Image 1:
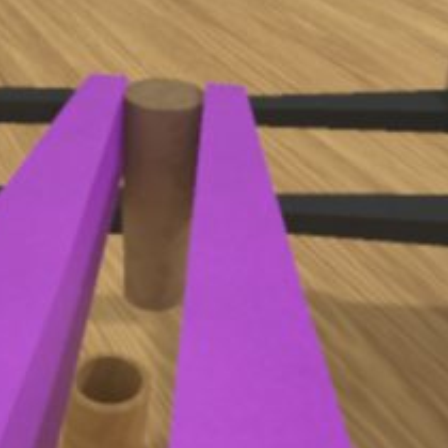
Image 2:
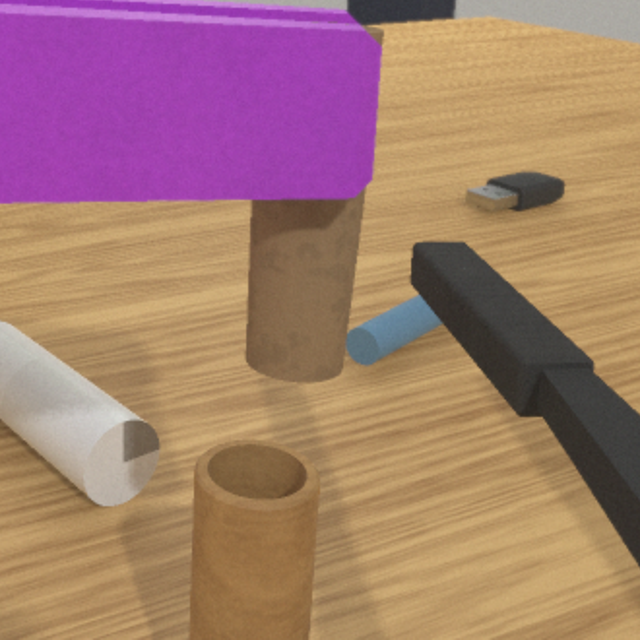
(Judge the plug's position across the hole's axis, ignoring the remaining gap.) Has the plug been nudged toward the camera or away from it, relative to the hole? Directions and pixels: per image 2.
Toward it

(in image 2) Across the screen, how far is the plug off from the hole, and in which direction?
3.6 mm to the right

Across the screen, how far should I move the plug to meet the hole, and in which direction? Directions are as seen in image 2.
3.6 mm to the left

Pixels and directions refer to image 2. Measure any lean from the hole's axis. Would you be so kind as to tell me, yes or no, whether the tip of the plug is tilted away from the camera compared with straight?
No

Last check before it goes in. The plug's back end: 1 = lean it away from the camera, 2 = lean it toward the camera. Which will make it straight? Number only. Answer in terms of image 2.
2

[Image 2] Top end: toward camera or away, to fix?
toward
